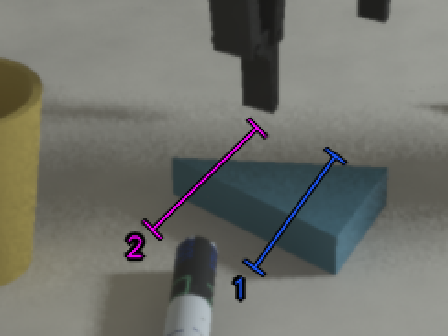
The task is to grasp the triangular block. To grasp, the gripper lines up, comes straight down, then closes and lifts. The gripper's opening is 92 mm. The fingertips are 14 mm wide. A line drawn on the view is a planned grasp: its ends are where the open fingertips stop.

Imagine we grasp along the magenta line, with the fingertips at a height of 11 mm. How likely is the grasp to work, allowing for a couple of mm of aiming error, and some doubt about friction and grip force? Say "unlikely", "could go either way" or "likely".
likely
